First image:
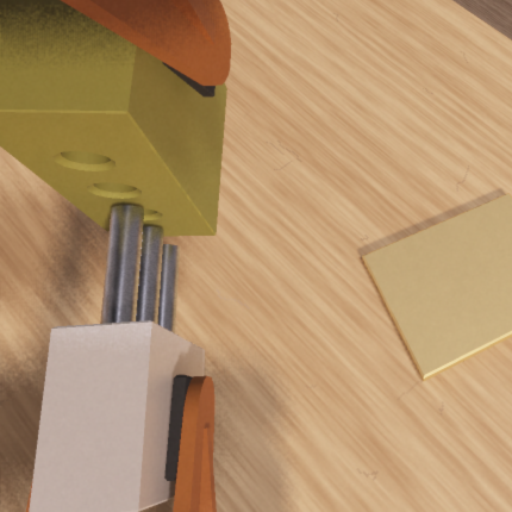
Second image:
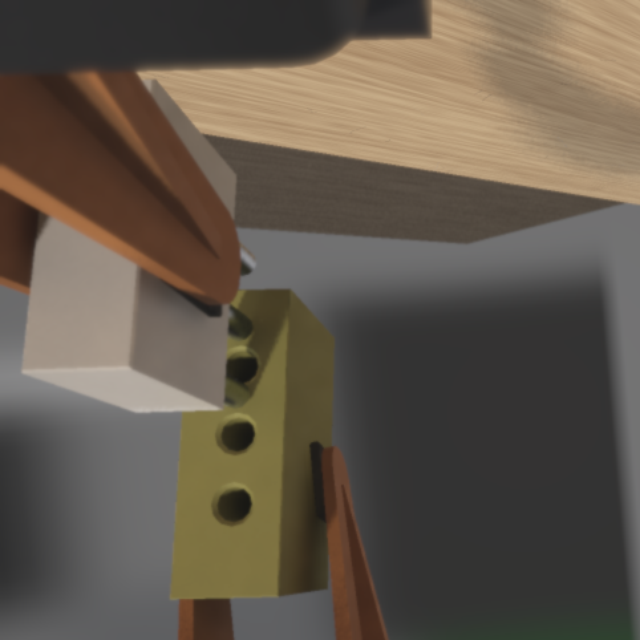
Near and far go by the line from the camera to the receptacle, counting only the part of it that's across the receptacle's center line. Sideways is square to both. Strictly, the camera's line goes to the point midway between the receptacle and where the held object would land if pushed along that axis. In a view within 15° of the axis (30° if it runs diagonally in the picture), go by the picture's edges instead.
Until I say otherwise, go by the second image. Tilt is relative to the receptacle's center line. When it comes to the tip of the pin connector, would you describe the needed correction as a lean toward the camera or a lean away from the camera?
Away

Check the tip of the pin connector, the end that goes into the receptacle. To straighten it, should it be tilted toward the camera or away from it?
Away from it

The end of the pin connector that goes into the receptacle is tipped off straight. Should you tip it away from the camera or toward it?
away

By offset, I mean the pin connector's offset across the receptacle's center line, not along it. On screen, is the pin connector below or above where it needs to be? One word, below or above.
above

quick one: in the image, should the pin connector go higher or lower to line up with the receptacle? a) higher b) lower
b

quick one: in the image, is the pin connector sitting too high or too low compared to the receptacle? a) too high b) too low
a

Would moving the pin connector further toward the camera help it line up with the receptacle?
Yes
